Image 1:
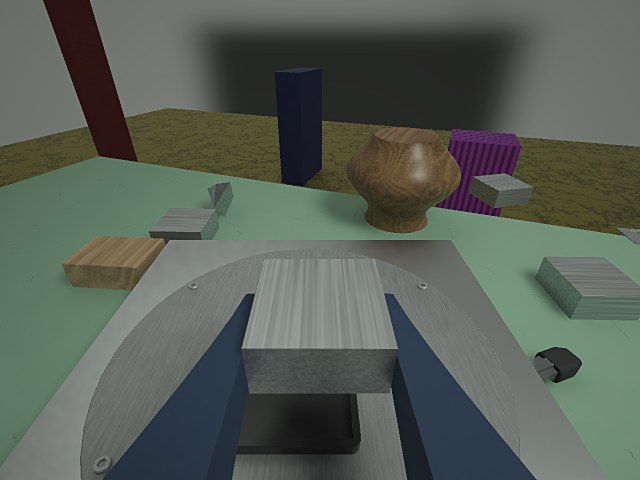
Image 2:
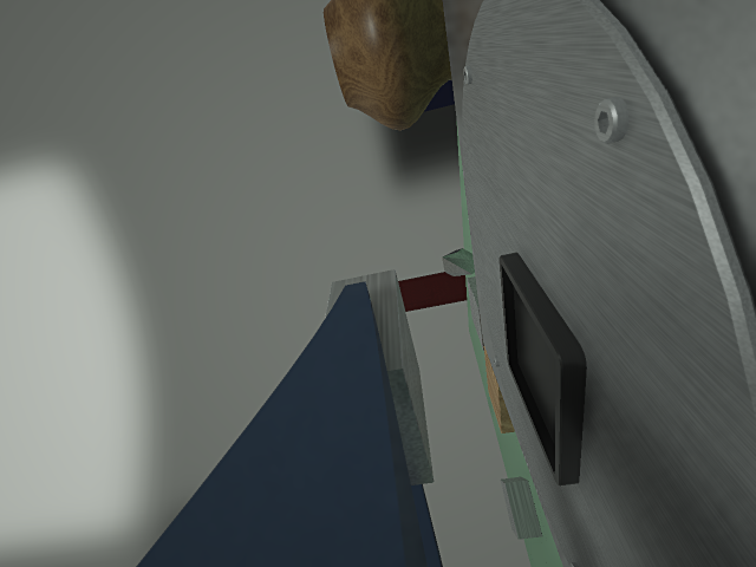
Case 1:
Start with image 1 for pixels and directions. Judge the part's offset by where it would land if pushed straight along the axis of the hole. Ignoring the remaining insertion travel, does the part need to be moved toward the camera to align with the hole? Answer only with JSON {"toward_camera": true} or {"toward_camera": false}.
{"toward_camera": false}
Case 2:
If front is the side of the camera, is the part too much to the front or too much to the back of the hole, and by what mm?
Too much to the front, 5.6 mm.
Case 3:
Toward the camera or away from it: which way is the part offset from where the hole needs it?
Toward
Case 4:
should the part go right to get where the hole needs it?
no
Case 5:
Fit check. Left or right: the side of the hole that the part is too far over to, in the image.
Right
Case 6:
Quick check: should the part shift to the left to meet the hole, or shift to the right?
It should shift to the left.
